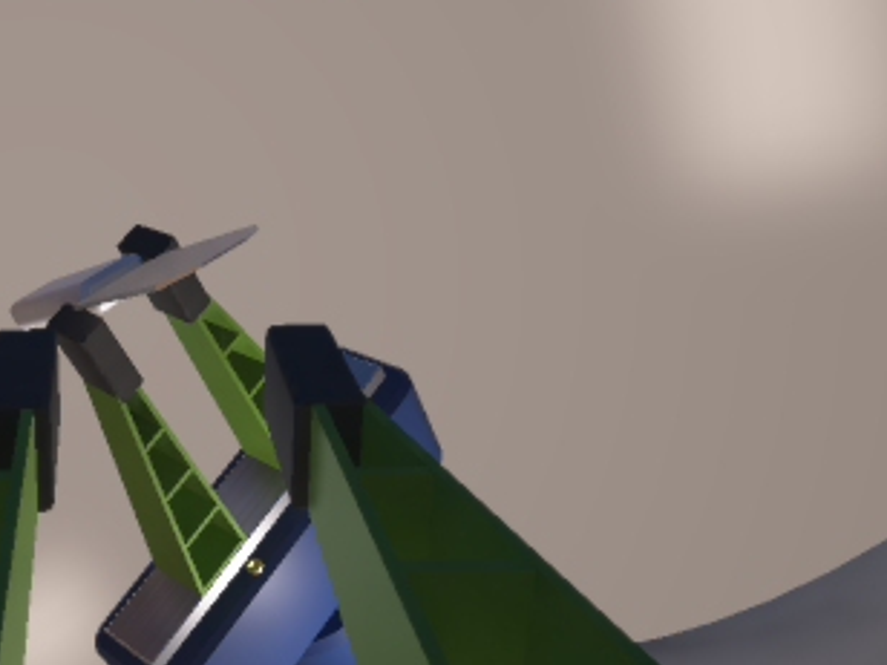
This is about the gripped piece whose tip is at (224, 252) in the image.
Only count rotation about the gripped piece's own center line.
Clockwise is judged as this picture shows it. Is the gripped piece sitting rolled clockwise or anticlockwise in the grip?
Clockwise
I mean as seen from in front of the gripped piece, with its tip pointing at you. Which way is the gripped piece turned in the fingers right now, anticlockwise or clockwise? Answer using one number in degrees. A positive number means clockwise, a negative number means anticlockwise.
17
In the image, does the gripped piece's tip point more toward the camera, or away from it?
Toward
